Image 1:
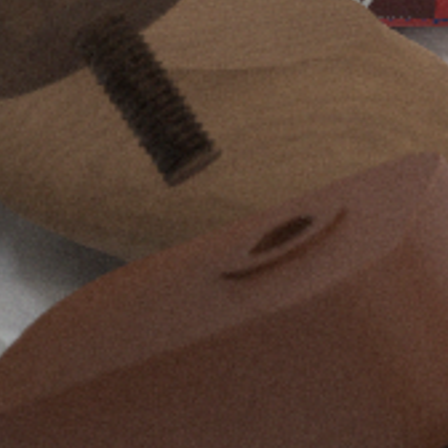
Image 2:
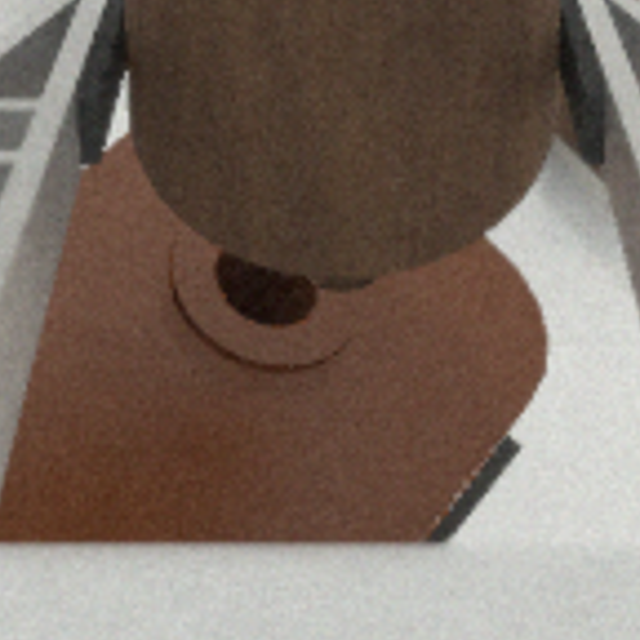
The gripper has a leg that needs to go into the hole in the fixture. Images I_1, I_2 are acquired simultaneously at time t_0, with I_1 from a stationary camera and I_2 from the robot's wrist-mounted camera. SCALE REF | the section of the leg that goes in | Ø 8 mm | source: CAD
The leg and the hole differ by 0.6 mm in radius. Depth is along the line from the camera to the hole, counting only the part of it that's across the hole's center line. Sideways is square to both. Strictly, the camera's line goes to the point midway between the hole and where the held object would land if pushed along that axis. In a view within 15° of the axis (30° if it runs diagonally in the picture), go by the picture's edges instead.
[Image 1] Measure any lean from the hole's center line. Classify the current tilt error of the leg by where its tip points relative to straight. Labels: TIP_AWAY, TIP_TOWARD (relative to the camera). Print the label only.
TIP_TOWARD
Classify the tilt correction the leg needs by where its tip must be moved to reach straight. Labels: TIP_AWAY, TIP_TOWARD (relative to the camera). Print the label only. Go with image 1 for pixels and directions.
TIP_AWAY
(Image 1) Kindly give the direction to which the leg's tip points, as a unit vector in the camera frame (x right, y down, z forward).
[0.56, 0.83, -0.03]
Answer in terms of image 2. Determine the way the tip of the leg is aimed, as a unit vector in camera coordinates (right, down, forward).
[0.00, 0.64, 0.77]
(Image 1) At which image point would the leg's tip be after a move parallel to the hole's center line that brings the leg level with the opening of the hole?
[245, 260]
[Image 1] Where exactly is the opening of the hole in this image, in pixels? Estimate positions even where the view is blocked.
[279, 235]
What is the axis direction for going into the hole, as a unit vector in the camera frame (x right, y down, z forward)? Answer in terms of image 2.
[-0.32, 0.63, 0.70]
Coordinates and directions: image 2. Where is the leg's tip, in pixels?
[342, 253]
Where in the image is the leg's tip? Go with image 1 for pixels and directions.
[195, 170]
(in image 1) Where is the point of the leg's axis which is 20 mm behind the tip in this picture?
[103, 33]
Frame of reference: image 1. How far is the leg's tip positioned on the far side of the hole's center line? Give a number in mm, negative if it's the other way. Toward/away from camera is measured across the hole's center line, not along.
-3.0
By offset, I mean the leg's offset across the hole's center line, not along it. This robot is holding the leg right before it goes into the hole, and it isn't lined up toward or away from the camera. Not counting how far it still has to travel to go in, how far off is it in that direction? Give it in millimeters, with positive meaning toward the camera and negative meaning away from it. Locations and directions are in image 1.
+3.0 mm
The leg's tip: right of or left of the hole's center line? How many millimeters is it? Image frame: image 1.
Left, 5.2 mm
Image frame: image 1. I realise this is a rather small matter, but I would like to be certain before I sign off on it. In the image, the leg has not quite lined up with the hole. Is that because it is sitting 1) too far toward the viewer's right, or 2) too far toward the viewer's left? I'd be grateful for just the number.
2
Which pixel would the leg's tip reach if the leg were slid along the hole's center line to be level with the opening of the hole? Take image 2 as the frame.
[293, 337]
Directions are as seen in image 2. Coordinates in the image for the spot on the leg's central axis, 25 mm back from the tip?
[342, 63]
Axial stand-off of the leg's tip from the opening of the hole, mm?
12.8 mm
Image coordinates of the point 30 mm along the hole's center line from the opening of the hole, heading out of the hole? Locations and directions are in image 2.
[386, 65]
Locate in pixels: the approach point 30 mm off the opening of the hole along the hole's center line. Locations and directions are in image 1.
[162, 21]
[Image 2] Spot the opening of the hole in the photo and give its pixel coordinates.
[268, 278]
